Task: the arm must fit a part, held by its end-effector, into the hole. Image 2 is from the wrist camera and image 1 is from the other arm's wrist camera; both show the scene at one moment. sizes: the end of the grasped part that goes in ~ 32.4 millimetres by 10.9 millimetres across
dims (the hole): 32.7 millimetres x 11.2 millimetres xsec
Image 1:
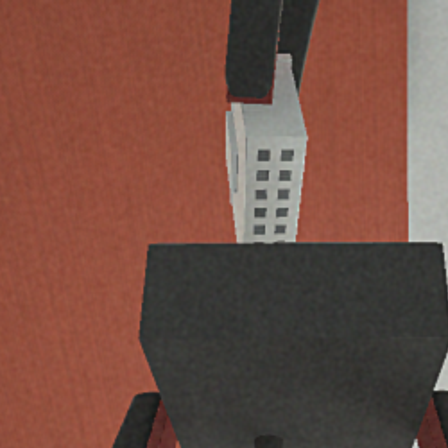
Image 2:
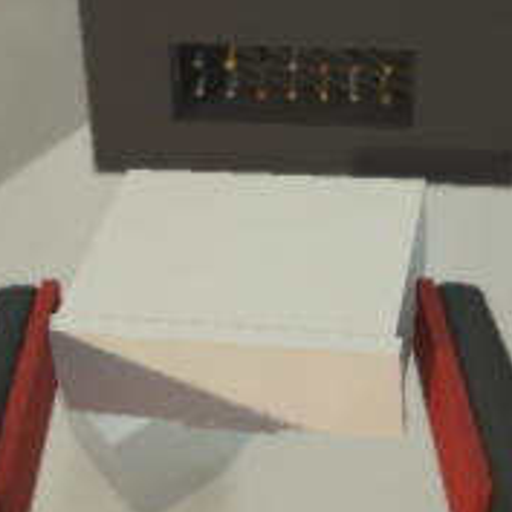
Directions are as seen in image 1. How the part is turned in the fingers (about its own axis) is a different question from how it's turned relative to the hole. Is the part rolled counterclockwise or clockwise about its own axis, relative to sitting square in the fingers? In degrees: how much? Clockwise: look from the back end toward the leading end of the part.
7.4° counterclockwise
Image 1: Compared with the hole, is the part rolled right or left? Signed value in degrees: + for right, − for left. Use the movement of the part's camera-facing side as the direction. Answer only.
6.0
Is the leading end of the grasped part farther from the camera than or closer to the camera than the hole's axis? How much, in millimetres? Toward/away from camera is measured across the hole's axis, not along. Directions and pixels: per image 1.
0.1 mm farther
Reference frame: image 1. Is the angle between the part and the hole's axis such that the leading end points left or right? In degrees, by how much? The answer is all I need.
6.9° right
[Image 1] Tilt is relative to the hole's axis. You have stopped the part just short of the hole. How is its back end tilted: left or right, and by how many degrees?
Left, 6.9°
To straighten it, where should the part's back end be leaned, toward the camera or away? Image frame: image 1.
It should be leaned toward the camera.
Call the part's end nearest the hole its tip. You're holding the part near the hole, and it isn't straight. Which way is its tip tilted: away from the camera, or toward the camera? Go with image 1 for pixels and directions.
toward
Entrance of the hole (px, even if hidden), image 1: x=269, y=357
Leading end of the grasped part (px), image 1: x=271, y=212
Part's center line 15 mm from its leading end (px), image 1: x=263, y=164
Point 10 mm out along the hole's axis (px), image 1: x=270, y=309
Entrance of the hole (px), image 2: x=292, y=86
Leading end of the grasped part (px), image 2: x=279, y=213
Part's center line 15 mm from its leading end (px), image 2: x=248, y=304
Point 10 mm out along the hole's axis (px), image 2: x=289, y=120
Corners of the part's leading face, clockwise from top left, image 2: x=130, y=168, x=425, y=178, x=427, y=258, x=148, y=244
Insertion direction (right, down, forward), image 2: [0.05, -0.61, 0.79]
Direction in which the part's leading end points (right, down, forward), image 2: [0.20, -0.69, 0.70]
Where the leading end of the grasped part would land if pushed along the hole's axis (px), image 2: x=291, y=86
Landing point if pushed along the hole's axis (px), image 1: x=269, y=357
